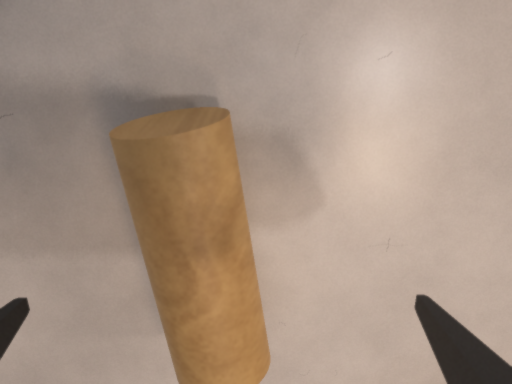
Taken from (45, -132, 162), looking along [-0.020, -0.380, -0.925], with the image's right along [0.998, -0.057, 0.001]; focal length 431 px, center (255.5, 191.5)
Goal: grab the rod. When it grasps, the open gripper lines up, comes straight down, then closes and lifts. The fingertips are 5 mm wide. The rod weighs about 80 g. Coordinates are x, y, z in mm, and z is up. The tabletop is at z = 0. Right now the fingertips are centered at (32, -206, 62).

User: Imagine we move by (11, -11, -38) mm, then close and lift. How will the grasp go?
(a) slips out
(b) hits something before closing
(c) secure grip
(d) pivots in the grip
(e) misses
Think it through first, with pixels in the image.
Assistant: Open fingertips: (114, 263) and (407, 261)
Their height above the table: 24 mm
Way in: clear.
The fingers overlap it by 16 mm from their tips.
Width at the pads: 39 mm
Once gripped, the pads press on it about 10° from head-on.
Weight: about 80 g
Center of mass: (200, 256), 1 mm horizontally from the middle of where it's gripped
The pads can hold that.
Answer: c

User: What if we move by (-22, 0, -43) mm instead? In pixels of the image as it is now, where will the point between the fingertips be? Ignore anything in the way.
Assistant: (171, 234)
